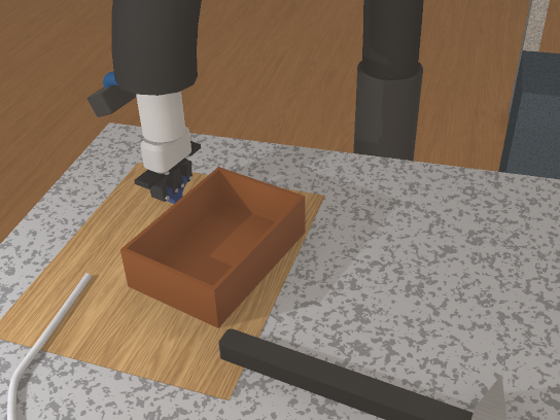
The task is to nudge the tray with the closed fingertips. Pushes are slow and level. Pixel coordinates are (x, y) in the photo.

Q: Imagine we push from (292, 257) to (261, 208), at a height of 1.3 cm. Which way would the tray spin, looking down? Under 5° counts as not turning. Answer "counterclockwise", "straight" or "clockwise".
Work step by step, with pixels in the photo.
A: In the photo, it goes mostly up.
The center of mass is at (218, 245).
The push's line passes right of the center of mass.
Pushing up, right of the center of mass, turns it counterclockwise.
Answer: counterclockwise
